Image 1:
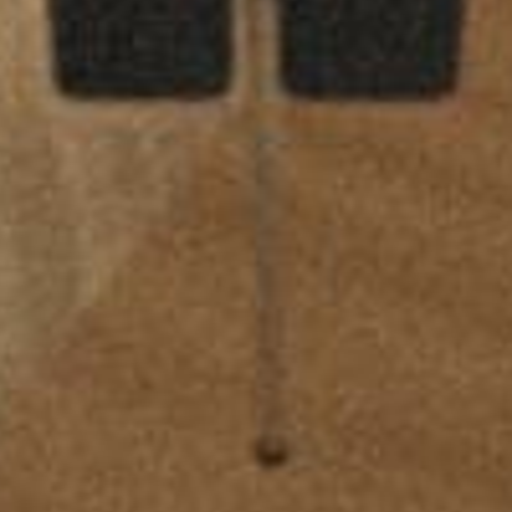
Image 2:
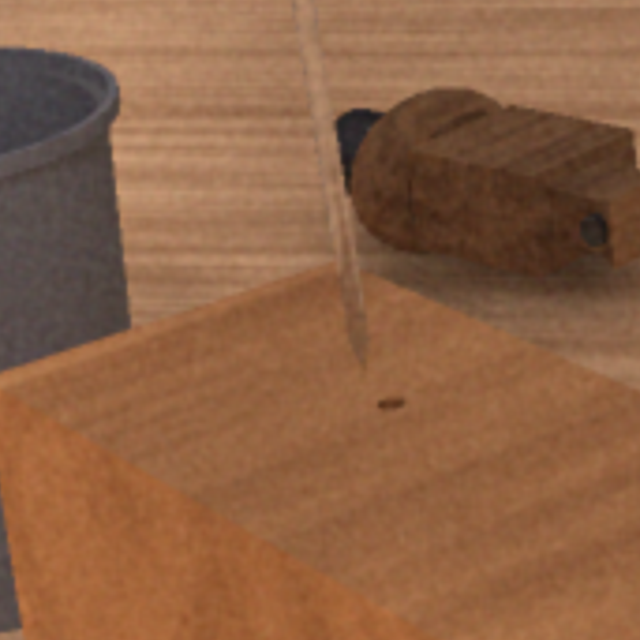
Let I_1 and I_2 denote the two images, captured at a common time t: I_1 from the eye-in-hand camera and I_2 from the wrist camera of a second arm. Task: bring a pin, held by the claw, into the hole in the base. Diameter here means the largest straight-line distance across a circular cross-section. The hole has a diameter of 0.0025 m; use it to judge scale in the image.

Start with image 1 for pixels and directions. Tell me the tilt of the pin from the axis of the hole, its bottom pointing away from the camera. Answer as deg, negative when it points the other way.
+4.4
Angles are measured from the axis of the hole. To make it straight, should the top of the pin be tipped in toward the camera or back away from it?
It should be tipped 4.4 degrees back away from the camera.
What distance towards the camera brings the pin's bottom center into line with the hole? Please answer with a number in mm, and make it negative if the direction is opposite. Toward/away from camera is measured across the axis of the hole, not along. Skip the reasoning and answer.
-2.3
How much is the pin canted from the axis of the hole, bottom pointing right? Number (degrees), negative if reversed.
+1.4
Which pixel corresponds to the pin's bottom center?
(273,453)
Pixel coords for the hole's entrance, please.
(271,451)
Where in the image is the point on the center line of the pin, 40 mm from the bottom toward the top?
(259,17)
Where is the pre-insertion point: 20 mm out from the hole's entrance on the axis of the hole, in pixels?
(273,242)
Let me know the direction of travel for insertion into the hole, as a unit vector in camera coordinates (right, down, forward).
[0.00, 0.77, 0.63]
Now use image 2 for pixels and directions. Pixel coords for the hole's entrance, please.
(391,403)
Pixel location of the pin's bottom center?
(364,369)
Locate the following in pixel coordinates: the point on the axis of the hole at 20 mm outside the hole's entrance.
(368,187)
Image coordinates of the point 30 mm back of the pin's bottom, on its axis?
(308,35)
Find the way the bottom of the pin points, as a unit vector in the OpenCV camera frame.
[0.13, 0.94, 0.33]
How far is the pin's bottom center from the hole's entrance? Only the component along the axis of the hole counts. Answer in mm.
3.0 mm
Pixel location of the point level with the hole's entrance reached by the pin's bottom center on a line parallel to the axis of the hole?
(367,401)
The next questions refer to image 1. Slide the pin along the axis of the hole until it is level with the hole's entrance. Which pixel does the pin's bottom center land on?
(272,482)
